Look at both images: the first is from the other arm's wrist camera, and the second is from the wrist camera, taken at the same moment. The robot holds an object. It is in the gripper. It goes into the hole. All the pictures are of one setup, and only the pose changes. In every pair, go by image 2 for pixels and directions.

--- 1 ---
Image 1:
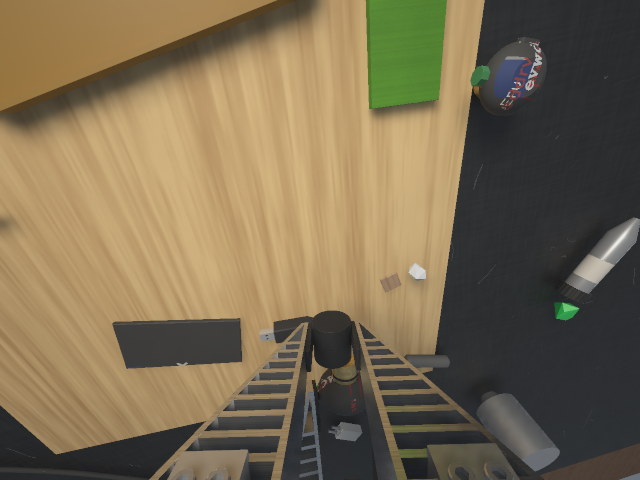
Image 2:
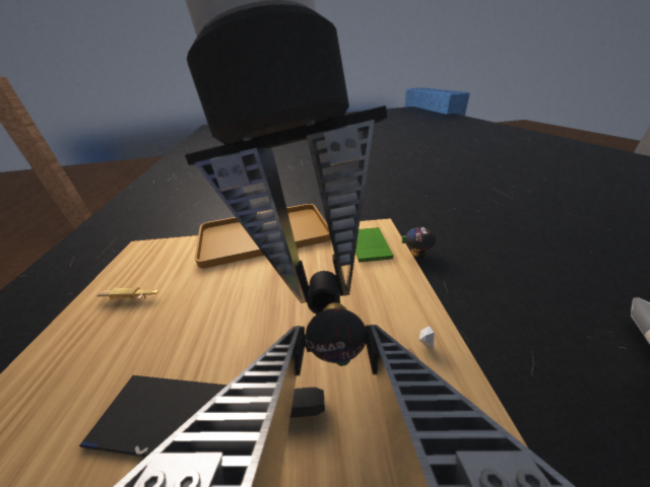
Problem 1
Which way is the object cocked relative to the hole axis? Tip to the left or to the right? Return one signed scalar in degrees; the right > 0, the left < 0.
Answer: 0

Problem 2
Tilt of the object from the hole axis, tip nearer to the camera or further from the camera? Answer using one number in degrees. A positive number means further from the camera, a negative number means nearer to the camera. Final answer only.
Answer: 0

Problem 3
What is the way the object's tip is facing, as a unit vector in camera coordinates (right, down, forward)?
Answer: [0.01, -0.43, 0.90]

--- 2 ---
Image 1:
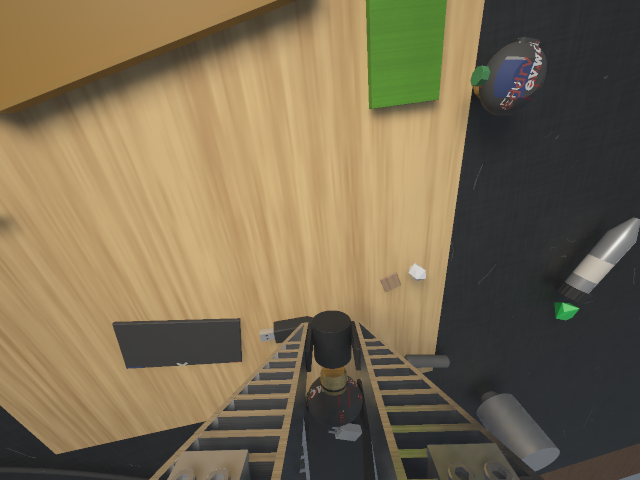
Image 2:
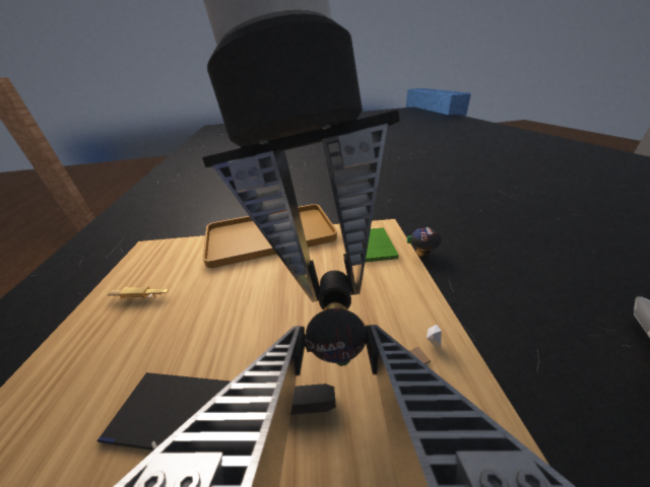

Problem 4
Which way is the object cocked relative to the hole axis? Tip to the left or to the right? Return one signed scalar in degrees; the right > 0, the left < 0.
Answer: 0

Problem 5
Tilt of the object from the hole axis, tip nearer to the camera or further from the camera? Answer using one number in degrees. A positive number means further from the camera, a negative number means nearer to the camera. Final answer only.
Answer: 0

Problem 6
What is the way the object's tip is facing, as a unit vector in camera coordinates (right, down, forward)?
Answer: [0.01, -0.43, 0.90]

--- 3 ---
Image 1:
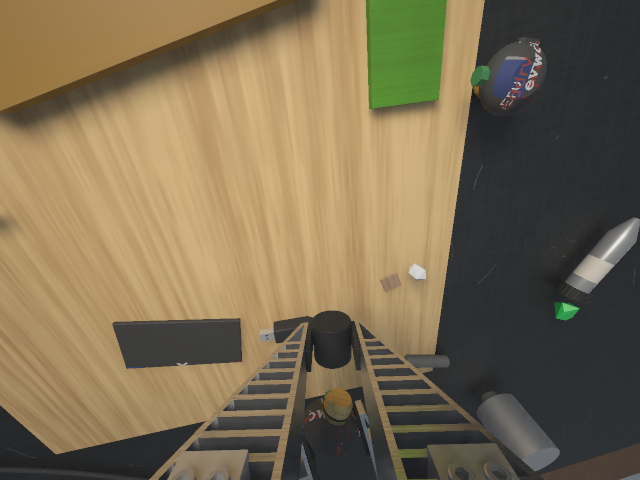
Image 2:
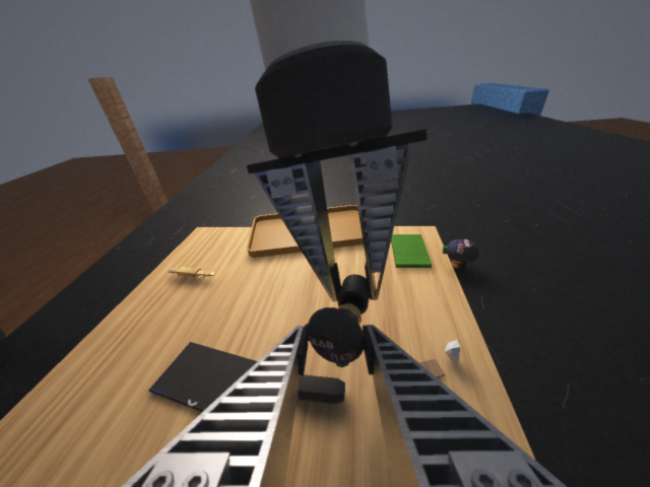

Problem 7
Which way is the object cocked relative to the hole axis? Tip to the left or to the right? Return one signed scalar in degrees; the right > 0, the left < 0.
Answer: +17

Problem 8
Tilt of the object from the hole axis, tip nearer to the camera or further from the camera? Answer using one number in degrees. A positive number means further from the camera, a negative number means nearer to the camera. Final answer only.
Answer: -4

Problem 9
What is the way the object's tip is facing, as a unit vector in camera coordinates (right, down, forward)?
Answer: [0.49, -0.41, 0.77]
